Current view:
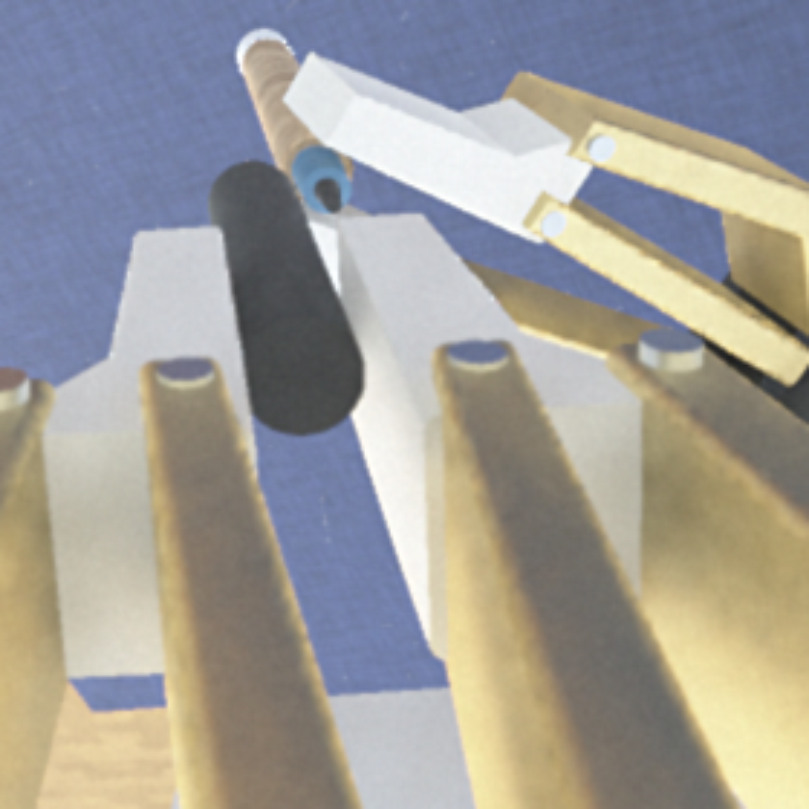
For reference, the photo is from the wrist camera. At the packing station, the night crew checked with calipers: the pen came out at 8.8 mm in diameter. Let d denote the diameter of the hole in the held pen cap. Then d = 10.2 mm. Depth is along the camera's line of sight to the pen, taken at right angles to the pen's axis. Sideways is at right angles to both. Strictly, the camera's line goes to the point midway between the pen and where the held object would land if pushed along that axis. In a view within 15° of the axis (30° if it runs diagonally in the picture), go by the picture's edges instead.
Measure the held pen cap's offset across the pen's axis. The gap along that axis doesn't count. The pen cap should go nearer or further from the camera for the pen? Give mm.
Further, 8.4 mm.
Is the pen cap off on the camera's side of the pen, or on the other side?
the camera's side
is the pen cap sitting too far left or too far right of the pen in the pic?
too far left
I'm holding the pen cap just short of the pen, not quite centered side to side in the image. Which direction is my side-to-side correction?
Rightward.
